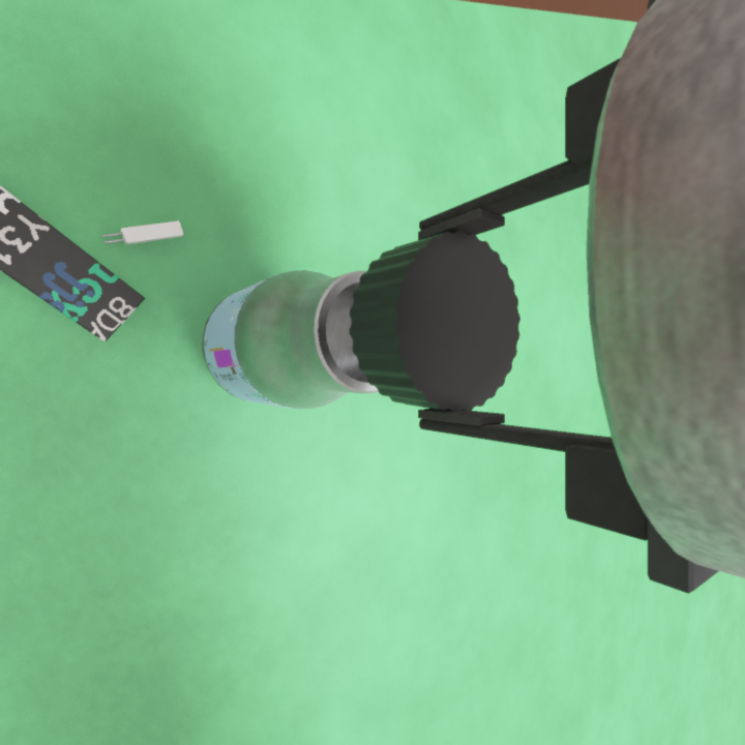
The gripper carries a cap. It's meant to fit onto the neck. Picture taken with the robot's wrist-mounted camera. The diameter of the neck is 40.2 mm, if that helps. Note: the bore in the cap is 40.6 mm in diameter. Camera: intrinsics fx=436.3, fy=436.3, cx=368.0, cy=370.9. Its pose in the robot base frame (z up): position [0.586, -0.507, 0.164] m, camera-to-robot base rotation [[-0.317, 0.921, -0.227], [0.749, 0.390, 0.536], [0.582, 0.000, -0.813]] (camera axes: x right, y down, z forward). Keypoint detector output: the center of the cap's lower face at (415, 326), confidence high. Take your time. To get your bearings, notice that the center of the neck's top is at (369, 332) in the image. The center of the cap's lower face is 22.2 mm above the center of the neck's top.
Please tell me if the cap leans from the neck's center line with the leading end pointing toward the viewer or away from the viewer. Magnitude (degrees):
away, 1°

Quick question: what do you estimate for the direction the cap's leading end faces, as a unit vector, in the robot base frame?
[-0.04, -0.02, -1.00]

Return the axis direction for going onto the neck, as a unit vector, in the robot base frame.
[0.00, 0.00, -1.00]

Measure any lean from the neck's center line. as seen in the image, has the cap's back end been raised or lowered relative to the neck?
it's been lowered.

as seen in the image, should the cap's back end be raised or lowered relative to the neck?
it should be raised.

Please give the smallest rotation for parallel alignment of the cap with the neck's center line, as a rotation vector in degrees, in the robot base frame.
[1, -2, 0]
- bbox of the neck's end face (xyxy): [318, 272, 413, 390]
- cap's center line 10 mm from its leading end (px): (440, 324)
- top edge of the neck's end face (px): (362, 272)
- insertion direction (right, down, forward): [-0.58, 0.00, 0.81]
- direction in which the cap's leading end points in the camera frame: [-0.58, -0.05, 0.81]
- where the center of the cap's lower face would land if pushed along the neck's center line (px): (369, 331)
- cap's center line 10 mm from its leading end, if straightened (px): (440, 322)
